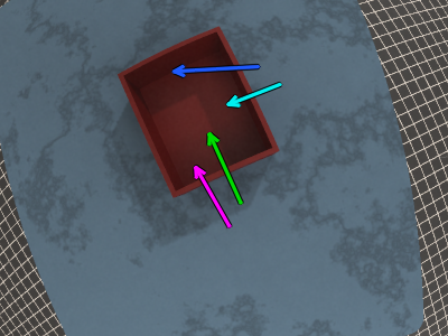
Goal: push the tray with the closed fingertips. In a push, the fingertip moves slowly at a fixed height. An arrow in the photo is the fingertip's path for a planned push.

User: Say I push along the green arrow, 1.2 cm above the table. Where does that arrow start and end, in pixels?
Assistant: From [240, 202] to [209, 134]

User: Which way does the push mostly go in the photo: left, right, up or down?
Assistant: up

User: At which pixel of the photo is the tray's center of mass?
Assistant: [199, 114]

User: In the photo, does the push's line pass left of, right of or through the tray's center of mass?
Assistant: Through it

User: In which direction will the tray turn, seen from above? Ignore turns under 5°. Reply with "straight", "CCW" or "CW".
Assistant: straight
